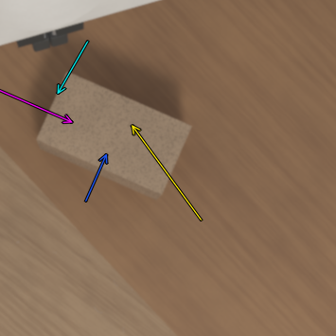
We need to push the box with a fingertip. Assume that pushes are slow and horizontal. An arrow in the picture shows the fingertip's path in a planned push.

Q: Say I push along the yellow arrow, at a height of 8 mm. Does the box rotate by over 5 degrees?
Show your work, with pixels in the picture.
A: The push goes from [201, 219] to [132, 125].
In the picture, it goes mostly up.
The center of mass is at [113, 137].
The push's line passes right of the center of mass.
Pushing up, right of the center of mass, turns it counterclockwise.
Answer: Yes.
